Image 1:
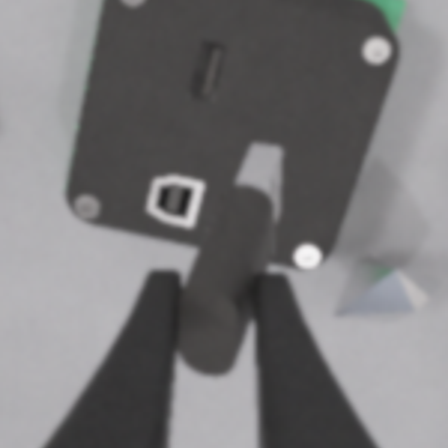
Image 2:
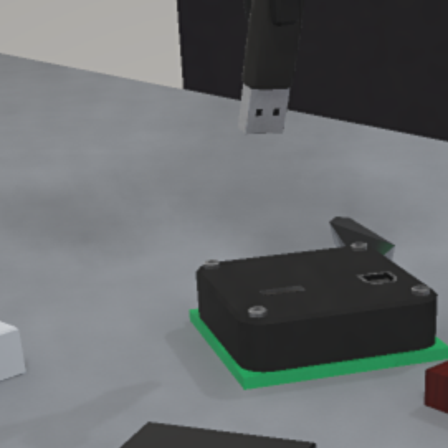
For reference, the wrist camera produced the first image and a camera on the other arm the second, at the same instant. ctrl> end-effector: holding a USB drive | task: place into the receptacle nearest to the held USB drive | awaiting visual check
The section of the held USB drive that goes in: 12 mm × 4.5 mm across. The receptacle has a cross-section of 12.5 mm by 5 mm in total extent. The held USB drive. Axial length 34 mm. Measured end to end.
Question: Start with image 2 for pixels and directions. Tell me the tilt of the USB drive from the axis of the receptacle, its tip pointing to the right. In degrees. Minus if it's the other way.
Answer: -10

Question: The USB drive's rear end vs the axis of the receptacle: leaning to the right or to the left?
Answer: Right

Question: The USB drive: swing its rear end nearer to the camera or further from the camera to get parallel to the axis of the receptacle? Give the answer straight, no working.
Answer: Further

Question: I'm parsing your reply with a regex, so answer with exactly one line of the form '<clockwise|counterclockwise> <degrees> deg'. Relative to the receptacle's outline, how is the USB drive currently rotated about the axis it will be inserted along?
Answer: counterclockwise 12 deg

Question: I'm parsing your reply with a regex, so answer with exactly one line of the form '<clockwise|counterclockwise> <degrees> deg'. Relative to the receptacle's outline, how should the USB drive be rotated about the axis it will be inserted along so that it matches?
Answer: clockwise 12 deg

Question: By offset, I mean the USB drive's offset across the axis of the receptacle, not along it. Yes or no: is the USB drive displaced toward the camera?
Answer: No

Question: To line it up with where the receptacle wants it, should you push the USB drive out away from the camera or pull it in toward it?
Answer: Pull in
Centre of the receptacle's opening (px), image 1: (207, 72)
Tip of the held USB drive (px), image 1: (265, 178)
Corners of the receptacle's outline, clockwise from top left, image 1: (202, 40), (227, 46), (212, 103), (187, 98)
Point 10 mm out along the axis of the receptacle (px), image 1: (205, 92)
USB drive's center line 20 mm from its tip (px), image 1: (234, 260)
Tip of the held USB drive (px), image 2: (260, 130)
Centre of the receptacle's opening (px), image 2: (282, 290)
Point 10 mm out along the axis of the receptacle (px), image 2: (281, 254)
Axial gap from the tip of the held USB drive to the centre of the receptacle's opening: 41.0 mm
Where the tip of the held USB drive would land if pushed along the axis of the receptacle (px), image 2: (266, 281)
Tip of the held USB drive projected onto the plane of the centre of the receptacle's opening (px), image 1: (259, 76)
